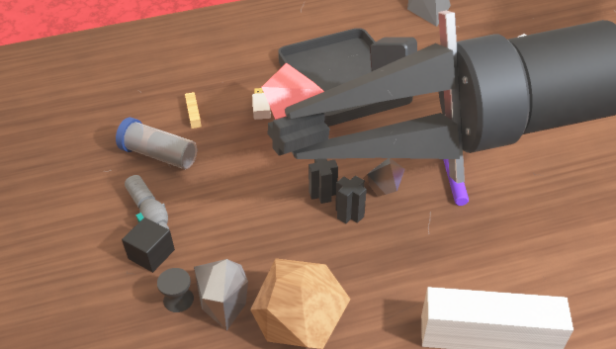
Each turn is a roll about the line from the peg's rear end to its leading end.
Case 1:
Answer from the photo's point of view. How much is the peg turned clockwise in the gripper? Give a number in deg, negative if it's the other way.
24
